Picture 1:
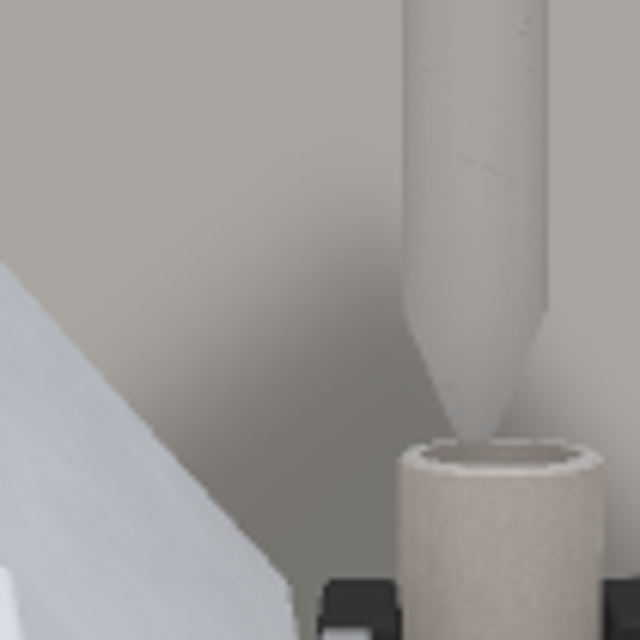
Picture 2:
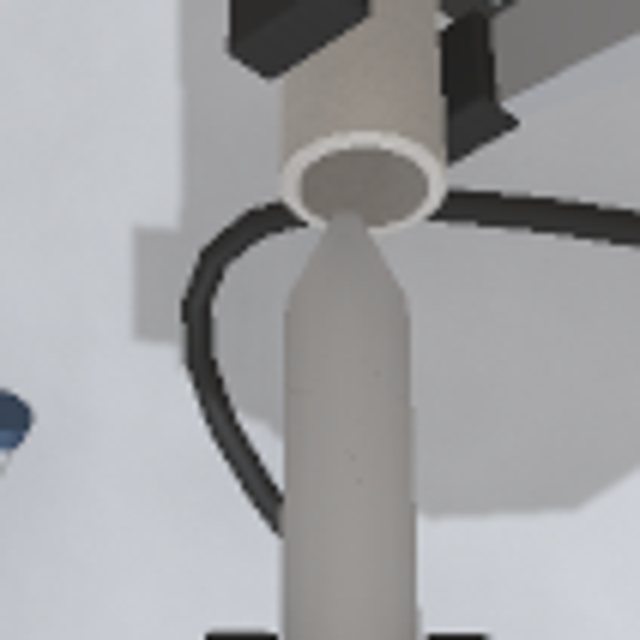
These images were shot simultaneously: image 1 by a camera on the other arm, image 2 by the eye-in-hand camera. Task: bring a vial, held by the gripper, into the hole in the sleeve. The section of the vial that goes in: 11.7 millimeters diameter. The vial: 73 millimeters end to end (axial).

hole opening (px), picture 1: (501, 453)
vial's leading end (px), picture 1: (475, 438)
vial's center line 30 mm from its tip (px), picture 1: (475, 71)
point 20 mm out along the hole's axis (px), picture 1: (502, 201)
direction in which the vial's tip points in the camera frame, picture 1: [0.00, 1.00, 0.07]
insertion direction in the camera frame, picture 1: [0.00, 1.00, 0.08]
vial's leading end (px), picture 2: (346, 219)
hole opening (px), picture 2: (363, 189)
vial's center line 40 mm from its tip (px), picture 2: (349, 589)
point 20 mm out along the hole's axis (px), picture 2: (367, 361)
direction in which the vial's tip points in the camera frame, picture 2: [0.00, -0.84, 0.54]
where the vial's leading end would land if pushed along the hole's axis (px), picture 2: (346, 215)
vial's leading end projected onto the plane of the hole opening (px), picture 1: (475, 445)
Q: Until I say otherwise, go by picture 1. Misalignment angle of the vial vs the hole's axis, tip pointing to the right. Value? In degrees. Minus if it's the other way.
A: 0
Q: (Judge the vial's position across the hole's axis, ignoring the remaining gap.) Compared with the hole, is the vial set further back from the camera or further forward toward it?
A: Further back
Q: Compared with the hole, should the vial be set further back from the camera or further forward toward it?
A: Further forward
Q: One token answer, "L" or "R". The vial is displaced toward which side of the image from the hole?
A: L
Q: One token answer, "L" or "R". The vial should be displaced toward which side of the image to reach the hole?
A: R
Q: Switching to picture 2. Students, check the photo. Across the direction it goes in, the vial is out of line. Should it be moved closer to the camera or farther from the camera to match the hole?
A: Closer
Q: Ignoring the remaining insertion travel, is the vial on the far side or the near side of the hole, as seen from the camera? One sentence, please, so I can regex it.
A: It is on the far side.
